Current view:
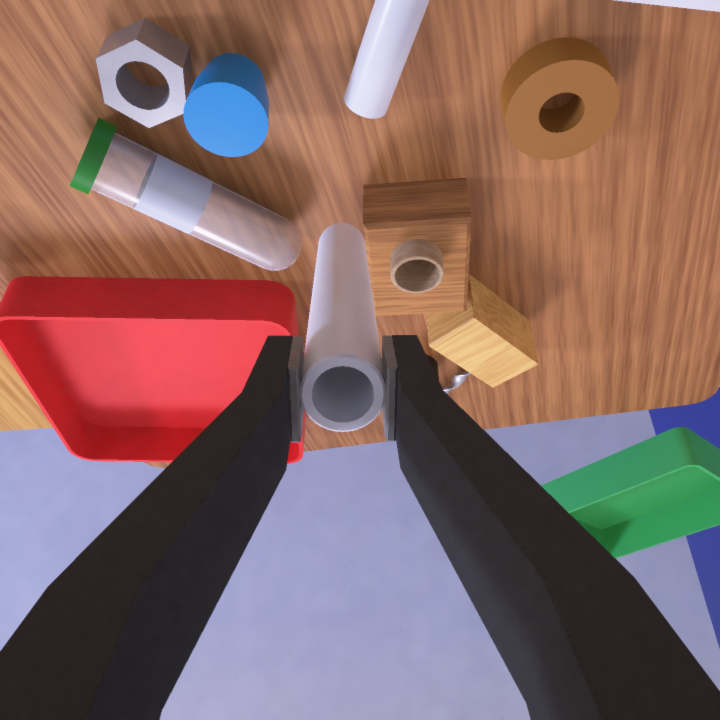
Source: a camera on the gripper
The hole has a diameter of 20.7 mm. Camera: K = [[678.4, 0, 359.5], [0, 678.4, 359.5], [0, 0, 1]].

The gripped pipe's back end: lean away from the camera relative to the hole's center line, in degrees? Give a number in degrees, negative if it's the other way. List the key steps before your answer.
If it were straight, the gripped pipe would be seen about 43° from end-on
It's seen about 13° from end-on
Its back end leans 43 - 13 = 30° nearer to the camera, so its leading end points further from the camera
Answer: -30

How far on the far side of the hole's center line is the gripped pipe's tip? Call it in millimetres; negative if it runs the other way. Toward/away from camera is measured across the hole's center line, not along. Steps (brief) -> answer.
Leading end at (341, 246), hole at (417, 275)
Gap along the axis ≈ 22.7 mm
Pushed straight in, it lands at (343, 207)
Its miss has a component of 69.2 px nearer to the camera
Scale that way ≈ 1.72 px/mm
Offset = 69.2 / 1.72 = 40.2 mm
Answer: -40.2

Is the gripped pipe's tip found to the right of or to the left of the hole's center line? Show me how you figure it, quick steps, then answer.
Leading end at (341, 246), hole at (417, 275)
Gap along the axis ≈ 22.7 mm
Pushed straight in, it lands at (343, 207)
Its miss has a component of 72.7 px to the left
Scale that way ≈ 2.31 px/mm
Offset = 72.7 / 2.31 = 31.5 mm
Answer: left

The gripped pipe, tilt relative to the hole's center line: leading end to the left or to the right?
left

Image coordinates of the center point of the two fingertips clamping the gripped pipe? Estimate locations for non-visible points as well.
(342, 370)

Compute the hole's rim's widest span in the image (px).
45 px

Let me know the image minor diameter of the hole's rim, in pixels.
32 px

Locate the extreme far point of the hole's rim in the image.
(416, 291)

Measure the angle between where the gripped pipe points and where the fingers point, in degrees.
0 deg

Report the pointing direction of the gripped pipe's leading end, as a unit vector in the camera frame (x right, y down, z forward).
[-0.03, -0.39, 0.92]

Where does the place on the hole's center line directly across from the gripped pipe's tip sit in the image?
(419, 313)

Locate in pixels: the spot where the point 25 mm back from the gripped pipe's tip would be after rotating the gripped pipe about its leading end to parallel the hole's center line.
(340, 292)
